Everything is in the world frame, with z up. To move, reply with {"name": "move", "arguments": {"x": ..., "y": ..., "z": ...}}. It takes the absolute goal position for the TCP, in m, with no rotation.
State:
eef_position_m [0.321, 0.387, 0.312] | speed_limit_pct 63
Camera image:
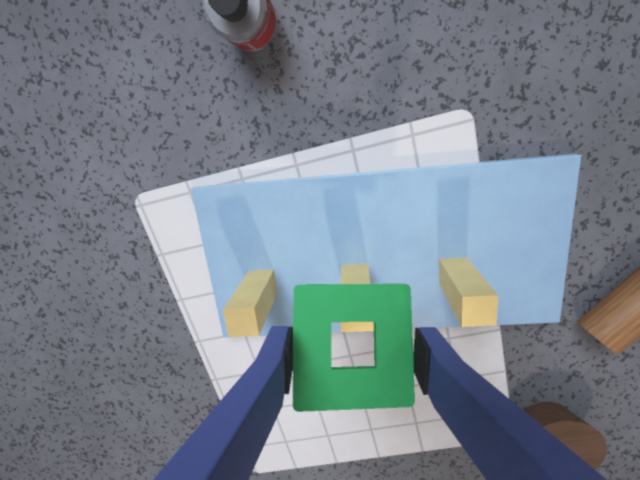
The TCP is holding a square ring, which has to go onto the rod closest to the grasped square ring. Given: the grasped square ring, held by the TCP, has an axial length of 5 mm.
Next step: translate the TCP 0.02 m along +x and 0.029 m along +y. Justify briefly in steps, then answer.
Now at [0.321, 0.387, 0.312]
Move by [0.020, 0.029, 0.000]
x: 0.321 + 0.020 = 0.341
y: 0.387 + 0.029 = 0.416
z: 0.312 + 0.000 = 0.312
So: {"name": "move", "arguments": {"x": 0.341, "y": 0.416, "z": 0.312}}
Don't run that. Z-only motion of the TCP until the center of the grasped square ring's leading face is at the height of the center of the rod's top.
{"name": "move", "arguments": {"x": 0.321, "y": 0.387, "z": 0.289}}
